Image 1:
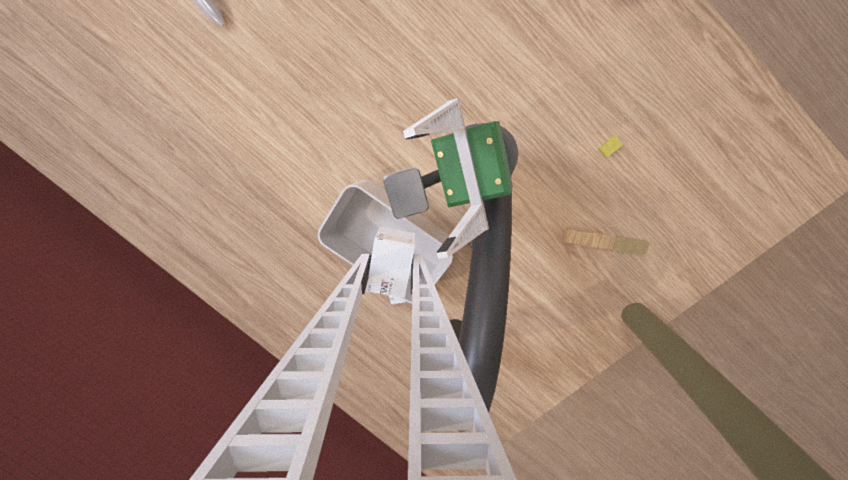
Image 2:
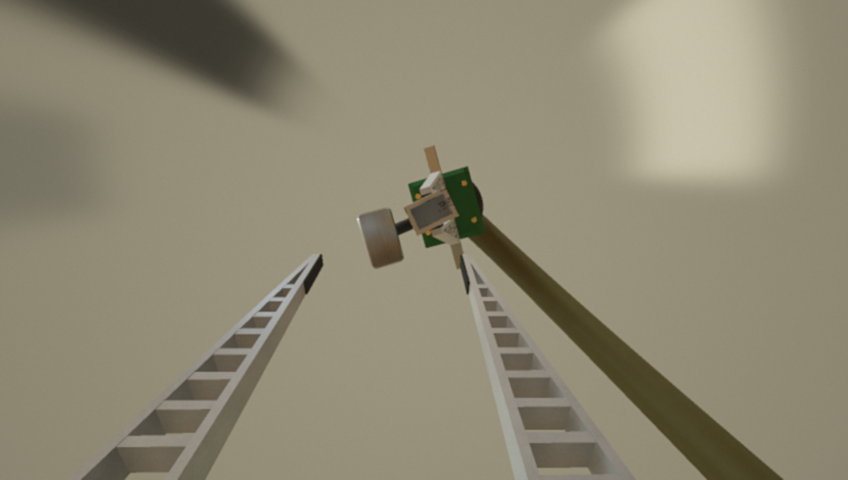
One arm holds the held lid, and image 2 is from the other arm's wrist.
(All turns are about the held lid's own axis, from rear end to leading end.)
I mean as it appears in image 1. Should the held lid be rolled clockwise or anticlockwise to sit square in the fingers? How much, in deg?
anticlockwise, 11°

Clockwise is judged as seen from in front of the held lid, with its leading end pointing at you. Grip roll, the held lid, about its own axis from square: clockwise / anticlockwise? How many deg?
anticlockwise, 11°
